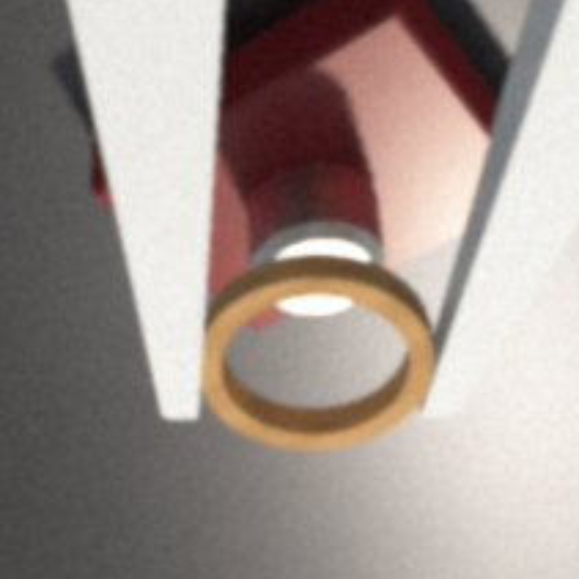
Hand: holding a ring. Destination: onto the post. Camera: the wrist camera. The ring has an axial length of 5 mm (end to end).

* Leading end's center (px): [314, 342]
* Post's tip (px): [318, 278]
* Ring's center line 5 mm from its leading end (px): [314, 368]
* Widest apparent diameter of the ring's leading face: 233 px
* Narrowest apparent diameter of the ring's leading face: 171 px
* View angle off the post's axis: 50°
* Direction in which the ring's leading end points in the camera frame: [0.09, -0.80, 0.59]
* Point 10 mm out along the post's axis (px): [322, 332]
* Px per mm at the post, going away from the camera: 4.4
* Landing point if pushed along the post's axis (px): [306, 240]
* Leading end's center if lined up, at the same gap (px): [326, 378]
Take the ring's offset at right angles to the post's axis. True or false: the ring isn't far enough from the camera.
True
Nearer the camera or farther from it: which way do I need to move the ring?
Farther from it.
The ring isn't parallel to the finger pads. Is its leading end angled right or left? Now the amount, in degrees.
5° right
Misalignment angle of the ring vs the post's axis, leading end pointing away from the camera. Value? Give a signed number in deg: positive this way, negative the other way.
10
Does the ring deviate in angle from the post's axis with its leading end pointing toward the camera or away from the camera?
Away
